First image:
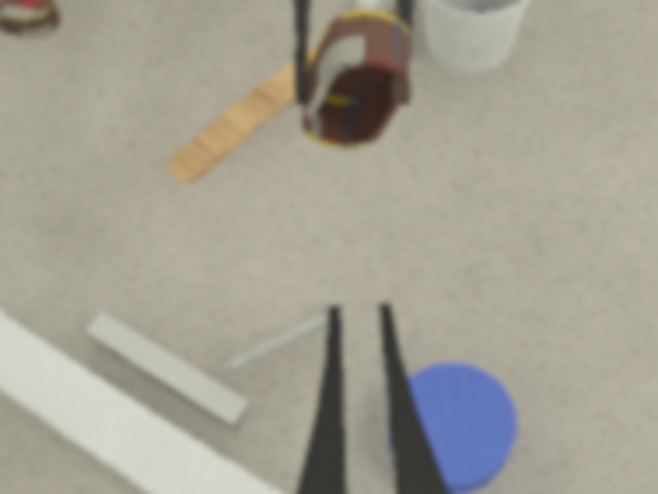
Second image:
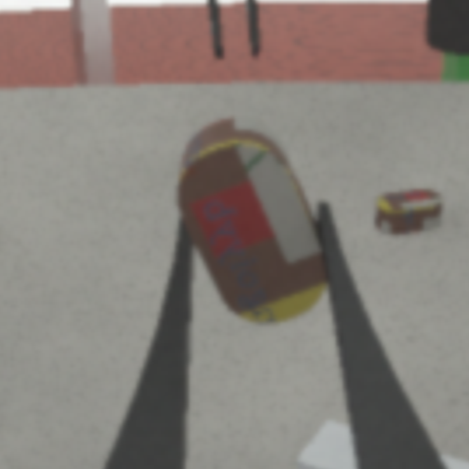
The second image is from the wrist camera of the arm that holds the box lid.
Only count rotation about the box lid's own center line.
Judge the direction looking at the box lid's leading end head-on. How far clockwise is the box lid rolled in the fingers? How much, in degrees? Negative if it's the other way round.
19
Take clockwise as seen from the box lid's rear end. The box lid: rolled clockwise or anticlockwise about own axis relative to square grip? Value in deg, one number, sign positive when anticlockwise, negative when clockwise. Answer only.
19
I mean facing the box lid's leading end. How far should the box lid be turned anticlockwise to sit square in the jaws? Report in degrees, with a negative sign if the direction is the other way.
19
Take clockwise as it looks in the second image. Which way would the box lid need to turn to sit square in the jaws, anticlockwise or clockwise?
Clockwise
